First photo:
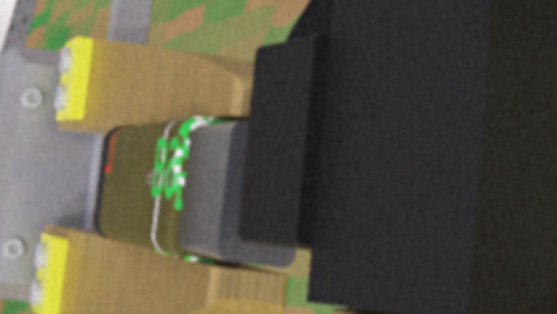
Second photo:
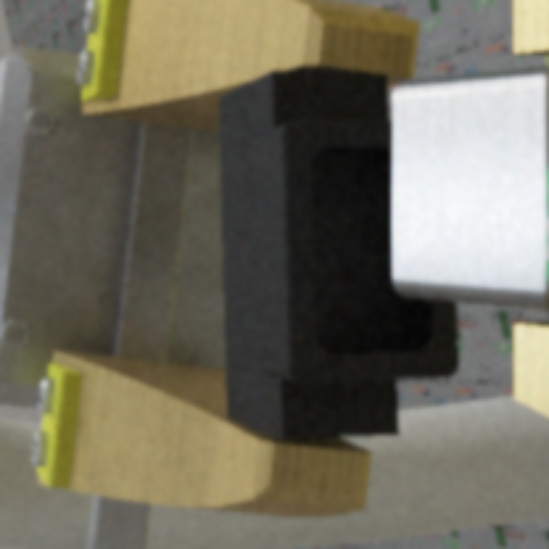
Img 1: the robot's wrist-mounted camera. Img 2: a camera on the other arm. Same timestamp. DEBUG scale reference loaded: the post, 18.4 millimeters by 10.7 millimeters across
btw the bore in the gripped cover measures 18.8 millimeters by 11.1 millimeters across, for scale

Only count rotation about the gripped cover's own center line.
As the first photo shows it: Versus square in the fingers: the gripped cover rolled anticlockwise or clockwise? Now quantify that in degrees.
Clockwise, 8°
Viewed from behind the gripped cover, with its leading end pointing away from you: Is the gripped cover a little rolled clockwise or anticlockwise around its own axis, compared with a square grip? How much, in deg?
Clockwise, 8°
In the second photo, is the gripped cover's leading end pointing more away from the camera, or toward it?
Toward
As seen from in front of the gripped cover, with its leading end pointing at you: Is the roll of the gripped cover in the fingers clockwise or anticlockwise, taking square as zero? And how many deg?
Anticlockwise, 8°
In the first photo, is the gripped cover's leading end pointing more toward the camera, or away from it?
Away
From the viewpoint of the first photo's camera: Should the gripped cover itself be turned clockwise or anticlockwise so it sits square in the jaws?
Anticlockwise
